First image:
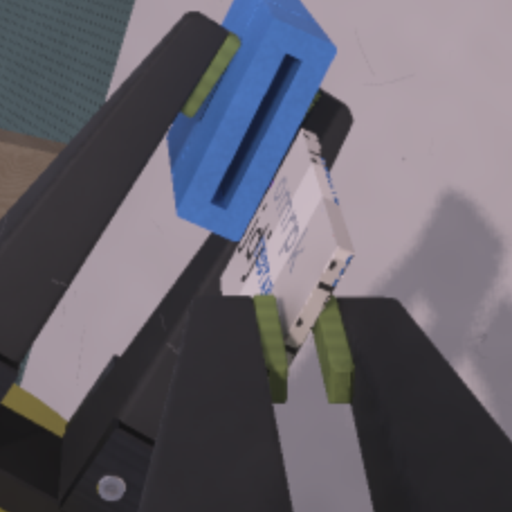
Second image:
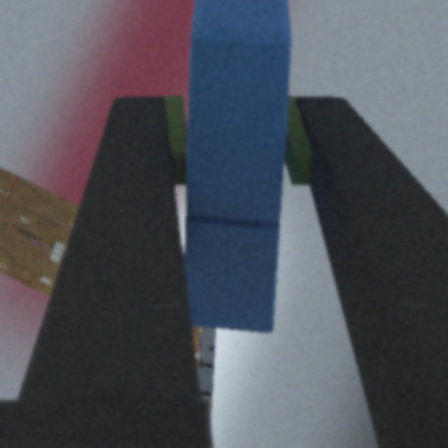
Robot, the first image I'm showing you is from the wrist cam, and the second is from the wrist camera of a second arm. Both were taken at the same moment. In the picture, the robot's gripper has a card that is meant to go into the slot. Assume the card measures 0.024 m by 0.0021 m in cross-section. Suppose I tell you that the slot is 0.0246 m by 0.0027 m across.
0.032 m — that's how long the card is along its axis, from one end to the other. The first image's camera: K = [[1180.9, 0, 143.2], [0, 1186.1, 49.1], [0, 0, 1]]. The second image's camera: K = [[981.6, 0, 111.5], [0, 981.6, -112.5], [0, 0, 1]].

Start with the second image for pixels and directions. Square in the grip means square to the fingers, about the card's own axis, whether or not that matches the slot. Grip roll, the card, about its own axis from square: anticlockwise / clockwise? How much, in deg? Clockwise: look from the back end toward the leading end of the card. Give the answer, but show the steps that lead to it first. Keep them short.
Across its leading end, its midline runs from (198, 359) to (214, 361)
Square in the fingers, that would run from (199, 356) to (214, 363)
So it's rolled about 25° clockwise
=> 25° clockwise
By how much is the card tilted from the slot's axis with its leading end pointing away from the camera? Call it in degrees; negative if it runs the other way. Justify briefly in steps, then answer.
Leading end at (206, 360)
10 mm back along its center line: (203, 427)
If it were straight, that would be at (204, 421)
The difference has a component of 5.8 px nearer to the camera
At about 6.21 px/mm, that's 5.8 / 6.21 = 0.9 mm
Its back end leans asin(0.9 / 10) = 5° that way, so its leading end points further from the camera
=> 5
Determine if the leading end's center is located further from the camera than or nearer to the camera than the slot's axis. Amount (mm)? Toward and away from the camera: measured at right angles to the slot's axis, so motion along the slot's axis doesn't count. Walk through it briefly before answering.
The second image: leading end at (206, 360), slot at (230, 238)
The first image: leading end at (267, 207), slot at (255, 133)
Let g be the gap along the axis, d the offset away from the second image's camera, and s the offset to the right in the second image
s ≈ -2.3 mm
In the second image it looks 14.9 mm out along the axis: 0.8 g - 0.6 d - 0.01 s = 14.9
In the first image it looks -2.0 mm across the axis (right is positive): 0.72 d - 0.7 s = -2.0
Solving: g = 14.8 mm, d = -5.0 mm
=> 5.0 mm nearer
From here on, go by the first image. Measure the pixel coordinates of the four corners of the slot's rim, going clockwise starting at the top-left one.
(285, 53), (302, 60), (226, 210), (209, 203)
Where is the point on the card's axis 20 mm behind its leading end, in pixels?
(282, 284)
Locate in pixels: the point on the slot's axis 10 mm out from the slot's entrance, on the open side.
(264, 155)
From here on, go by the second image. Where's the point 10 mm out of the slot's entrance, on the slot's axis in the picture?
(227, 303)
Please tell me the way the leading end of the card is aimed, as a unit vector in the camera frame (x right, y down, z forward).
[0.02, -0.98, -0.21]
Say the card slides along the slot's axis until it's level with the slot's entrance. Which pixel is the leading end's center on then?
(210, 263)
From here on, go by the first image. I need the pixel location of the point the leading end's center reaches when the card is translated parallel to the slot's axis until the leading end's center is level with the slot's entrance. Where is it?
(254, 170)
